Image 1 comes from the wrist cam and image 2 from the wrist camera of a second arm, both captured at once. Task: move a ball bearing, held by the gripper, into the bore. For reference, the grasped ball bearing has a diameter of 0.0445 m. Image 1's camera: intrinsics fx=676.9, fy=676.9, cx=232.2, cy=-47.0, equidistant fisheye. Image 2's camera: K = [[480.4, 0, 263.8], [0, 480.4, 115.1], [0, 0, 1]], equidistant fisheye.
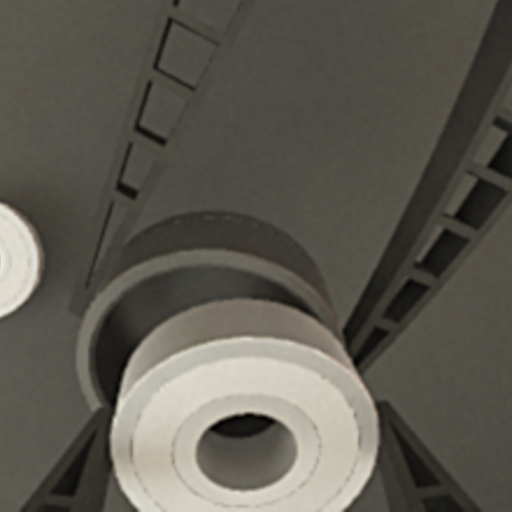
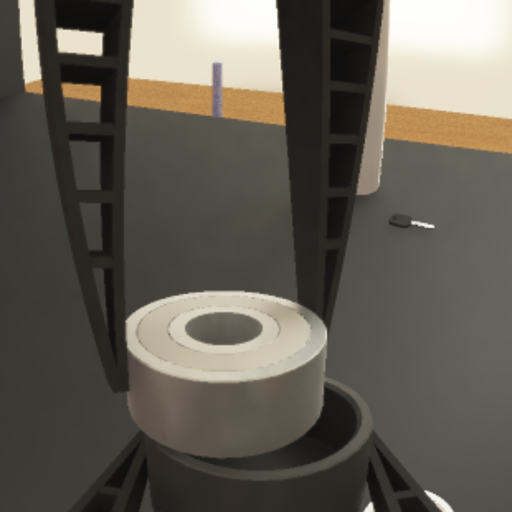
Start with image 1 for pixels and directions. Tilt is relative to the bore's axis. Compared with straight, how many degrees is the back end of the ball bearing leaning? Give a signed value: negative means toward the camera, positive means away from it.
-5°

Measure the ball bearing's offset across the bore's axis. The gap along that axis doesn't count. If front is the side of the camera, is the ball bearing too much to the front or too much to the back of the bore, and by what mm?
Too much to the back, 5.8 mm.

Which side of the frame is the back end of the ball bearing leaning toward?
Right

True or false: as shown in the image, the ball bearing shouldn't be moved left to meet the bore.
False
